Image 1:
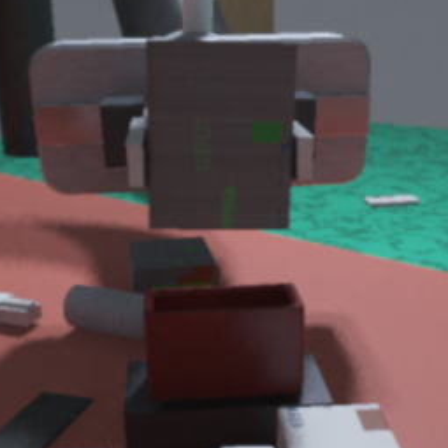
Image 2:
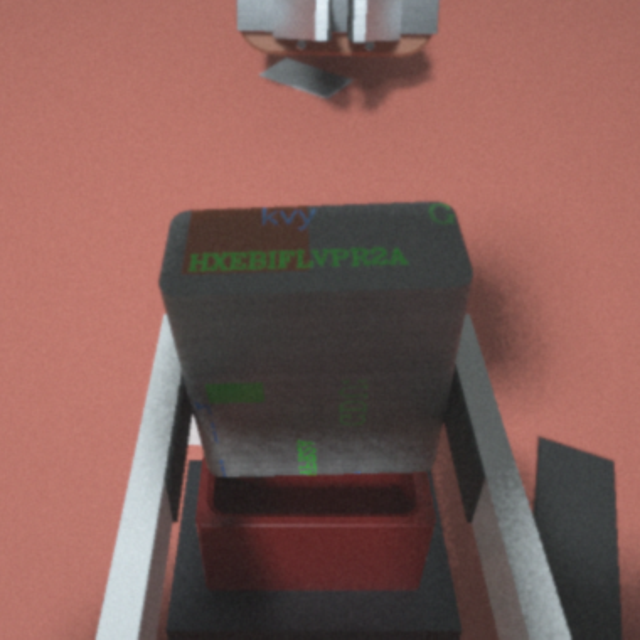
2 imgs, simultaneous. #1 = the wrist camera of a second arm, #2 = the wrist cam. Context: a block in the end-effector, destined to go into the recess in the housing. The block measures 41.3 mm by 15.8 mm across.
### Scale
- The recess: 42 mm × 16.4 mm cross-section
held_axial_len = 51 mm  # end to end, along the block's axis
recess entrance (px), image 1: (222, 297)
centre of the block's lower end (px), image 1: (218, 225)
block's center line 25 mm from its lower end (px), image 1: (219, 138)
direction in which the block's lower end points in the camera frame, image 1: [-0.02, 0.95, 0.32]
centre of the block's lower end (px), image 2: (319, 430)
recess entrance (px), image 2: (314, 469)
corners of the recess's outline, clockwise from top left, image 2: (218, 433), (407, 433), (420, 510), (210, 510)
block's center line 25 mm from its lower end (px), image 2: (316, 353)
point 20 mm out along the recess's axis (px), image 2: (316, 412)
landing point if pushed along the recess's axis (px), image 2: (316, 491)
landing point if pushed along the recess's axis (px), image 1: (220, 292)

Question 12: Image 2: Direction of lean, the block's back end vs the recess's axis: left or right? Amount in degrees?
left, 2°

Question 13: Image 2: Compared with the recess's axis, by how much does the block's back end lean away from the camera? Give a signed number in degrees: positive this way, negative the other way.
-5

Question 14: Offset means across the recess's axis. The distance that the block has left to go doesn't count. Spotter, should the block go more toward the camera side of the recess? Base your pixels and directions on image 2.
No

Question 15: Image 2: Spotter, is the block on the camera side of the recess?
Yes
